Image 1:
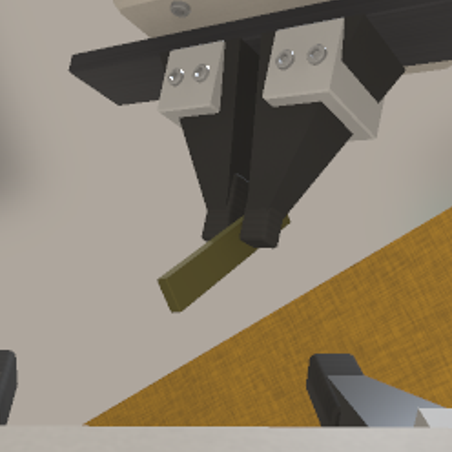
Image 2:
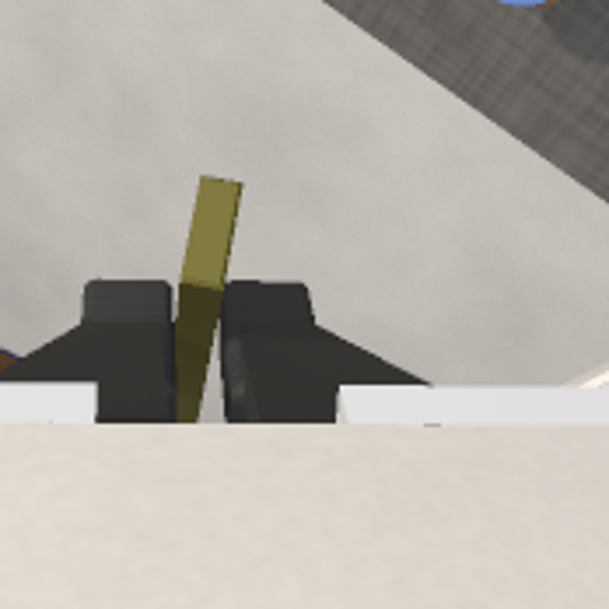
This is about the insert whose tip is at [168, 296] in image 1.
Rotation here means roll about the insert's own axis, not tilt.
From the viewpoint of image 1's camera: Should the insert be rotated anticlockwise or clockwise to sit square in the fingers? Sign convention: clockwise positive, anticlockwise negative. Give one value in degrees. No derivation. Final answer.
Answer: 11
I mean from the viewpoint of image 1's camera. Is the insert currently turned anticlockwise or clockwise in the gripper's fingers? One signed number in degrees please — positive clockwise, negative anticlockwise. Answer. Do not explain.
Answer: -11
